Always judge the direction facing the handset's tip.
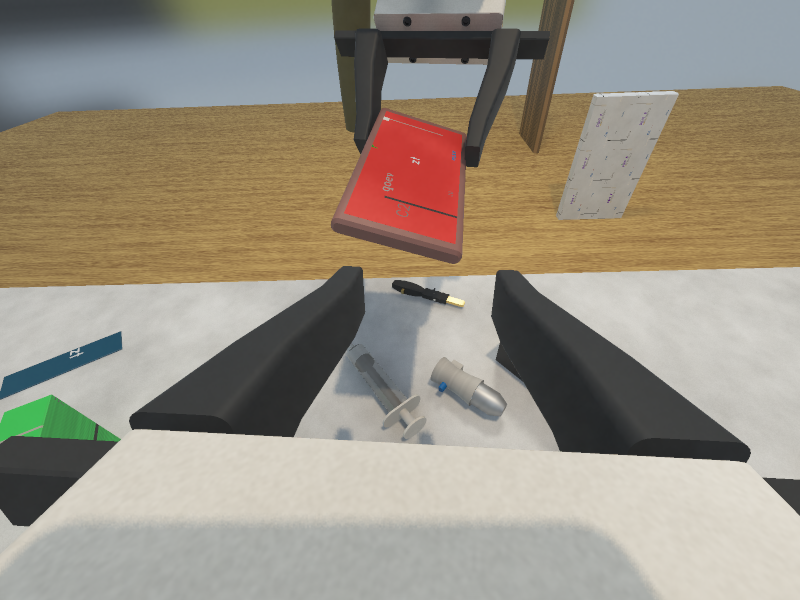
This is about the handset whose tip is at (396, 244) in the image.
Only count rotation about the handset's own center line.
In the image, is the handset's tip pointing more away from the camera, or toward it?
Toward

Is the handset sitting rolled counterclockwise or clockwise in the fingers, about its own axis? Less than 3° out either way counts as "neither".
Clockwise
